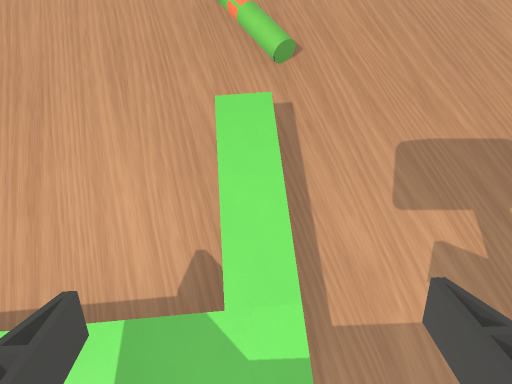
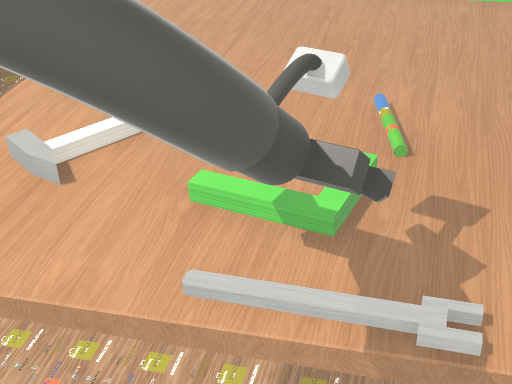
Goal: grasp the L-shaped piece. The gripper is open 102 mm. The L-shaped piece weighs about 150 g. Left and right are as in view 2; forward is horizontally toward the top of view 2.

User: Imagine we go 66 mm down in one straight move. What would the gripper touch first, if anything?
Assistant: The L-shaped piece
